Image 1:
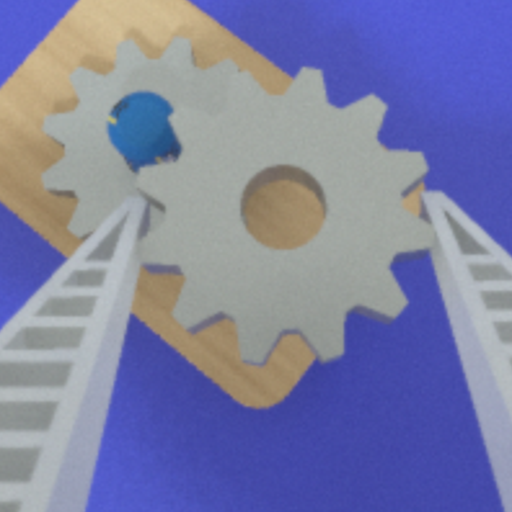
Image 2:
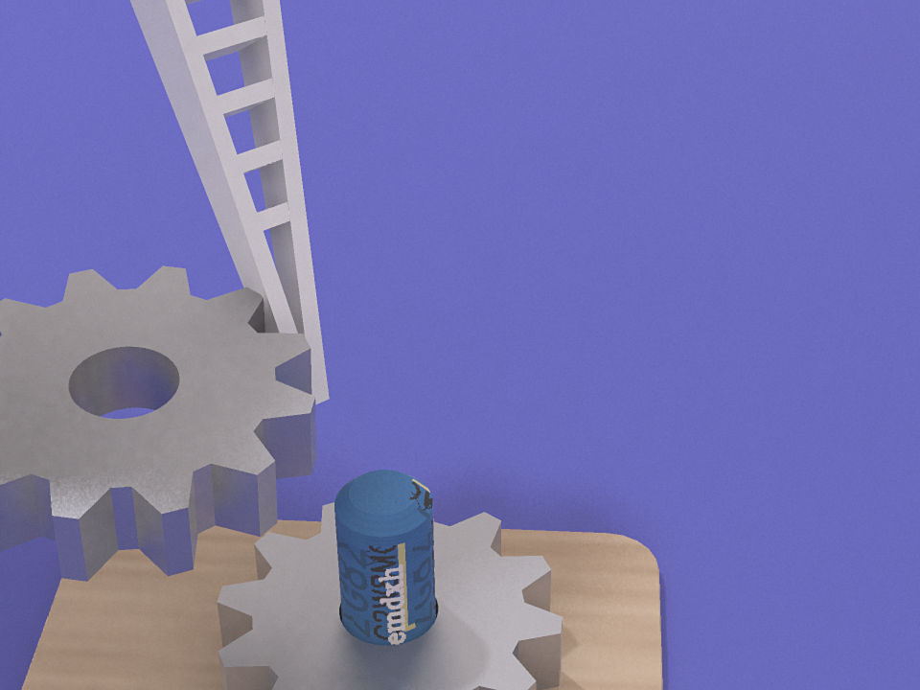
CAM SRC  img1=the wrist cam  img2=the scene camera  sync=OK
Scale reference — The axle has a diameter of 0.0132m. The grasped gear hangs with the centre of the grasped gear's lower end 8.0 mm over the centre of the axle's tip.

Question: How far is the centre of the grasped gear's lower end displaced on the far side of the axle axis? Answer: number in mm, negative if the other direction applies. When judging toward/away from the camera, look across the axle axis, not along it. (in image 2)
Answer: 6.1
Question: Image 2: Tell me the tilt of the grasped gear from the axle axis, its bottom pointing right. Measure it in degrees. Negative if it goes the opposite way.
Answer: -2
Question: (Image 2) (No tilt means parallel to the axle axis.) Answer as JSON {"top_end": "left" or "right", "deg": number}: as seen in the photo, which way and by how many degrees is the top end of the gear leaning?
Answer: {"top_end": "right", "deg": 2}
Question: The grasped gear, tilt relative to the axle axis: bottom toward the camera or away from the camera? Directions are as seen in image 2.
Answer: away
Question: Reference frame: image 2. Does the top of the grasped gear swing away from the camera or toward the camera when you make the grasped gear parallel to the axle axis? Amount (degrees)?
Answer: away, 4°
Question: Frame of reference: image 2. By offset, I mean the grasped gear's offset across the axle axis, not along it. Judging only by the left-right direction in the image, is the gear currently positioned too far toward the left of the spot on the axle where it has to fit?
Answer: Yes
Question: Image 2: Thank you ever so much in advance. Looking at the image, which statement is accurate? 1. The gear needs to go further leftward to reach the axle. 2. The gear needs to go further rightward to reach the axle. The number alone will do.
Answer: 2
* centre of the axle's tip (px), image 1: (140, 122)
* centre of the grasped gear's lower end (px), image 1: (283, 219)
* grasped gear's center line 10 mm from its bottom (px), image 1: (283, 207)
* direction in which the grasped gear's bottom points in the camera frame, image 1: [0.04, 0.37, 0.93]
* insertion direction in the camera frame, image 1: [0.03, 0.29, 0.96]
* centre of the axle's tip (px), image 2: (383, 492)
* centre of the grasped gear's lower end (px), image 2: (131, 443)
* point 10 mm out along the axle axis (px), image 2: (380, 434)
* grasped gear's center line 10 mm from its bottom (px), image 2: (124, 386)
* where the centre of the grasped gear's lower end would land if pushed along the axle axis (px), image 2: (138, 489)
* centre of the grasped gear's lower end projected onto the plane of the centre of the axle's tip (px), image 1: (283, 225)
